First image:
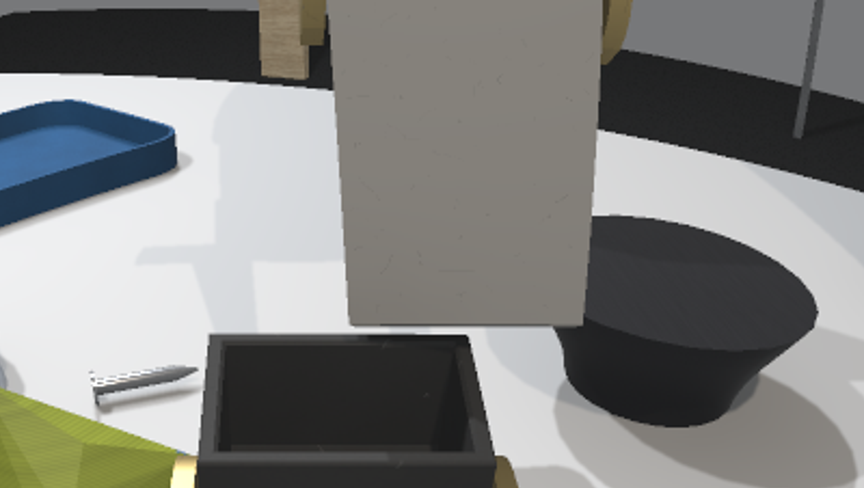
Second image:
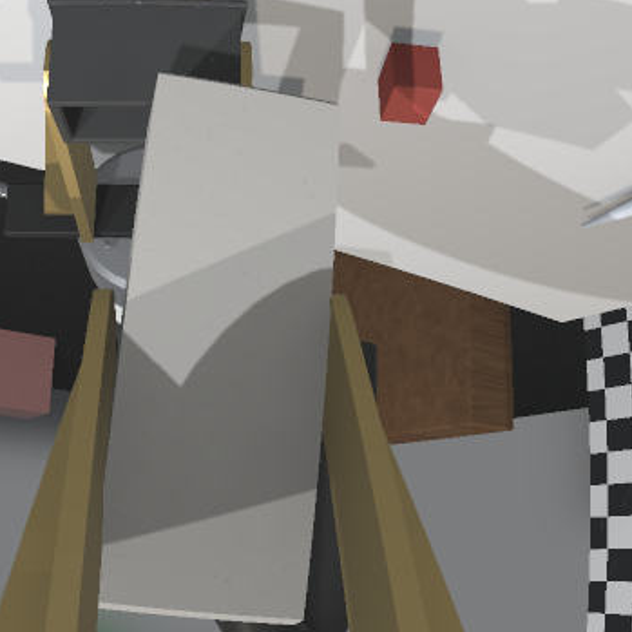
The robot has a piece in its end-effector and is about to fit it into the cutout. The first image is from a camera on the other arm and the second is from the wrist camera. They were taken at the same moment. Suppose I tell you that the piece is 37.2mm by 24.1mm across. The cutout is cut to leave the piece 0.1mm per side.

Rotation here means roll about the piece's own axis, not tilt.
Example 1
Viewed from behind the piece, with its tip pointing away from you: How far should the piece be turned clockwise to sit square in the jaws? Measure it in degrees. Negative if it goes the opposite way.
-6.3
